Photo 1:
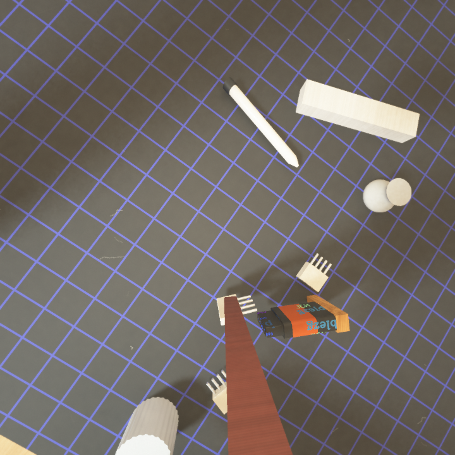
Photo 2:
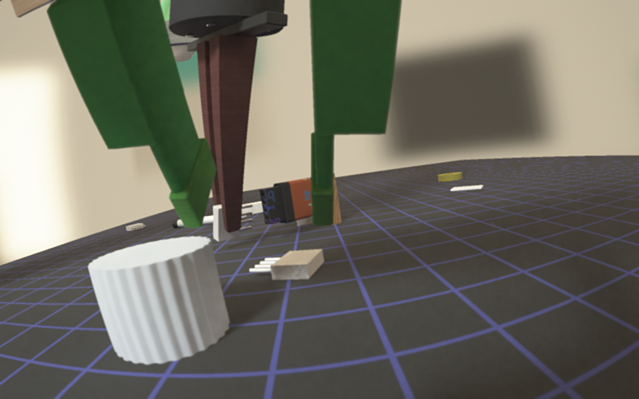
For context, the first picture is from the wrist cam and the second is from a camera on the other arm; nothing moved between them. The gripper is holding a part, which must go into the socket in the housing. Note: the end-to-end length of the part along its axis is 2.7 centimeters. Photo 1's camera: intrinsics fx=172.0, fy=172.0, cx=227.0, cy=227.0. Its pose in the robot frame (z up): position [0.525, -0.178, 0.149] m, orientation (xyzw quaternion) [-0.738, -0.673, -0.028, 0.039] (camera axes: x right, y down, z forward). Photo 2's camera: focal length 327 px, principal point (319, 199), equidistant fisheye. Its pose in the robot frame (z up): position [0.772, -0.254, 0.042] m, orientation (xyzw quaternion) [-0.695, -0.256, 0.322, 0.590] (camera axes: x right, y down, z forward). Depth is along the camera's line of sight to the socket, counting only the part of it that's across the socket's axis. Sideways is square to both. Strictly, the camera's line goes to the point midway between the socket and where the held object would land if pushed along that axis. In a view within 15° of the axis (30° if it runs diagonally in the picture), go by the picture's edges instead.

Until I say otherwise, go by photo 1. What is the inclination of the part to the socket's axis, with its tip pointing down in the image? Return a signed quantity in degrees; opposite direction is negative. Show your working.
Tip at (253, 302)
20 mm back along its center line: (228, 308)
If it were straight, that would be at (227, 306)
The difference has a component of 2.7 px down in the image
At about 1.45 px/mm, that's 2.7 / 1.45 = 1.9 mm
Its back end leans asin(1.9 / 20) = 5° that way, so its tip points up in the image
Final answer: -5

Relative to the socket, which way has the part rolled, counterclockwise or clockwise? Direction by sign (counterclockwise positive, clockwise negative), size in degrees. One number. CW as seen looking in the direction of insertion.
-17
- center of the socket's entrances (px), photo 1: (261, 324)
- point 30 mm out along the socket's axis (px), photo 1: (220, 330)
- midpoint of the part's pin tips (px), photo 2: (251, 216)
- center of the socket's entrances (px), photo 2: (264, 206)
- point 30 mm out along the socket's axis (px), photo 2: (222, 216)
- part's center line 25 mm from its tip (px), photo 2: (218, 223)
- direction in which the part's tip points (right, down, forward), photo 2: [0.68, -0.14, 0.72]
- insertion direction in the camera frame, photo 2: [0.74, -0.17, 0.65]
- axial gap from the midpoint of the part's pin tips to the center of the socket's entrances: 3.0 mm
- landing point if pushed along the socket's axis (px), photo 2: (255, 215)
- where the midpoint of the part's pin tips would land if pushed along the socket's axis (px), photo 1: (257, 302)
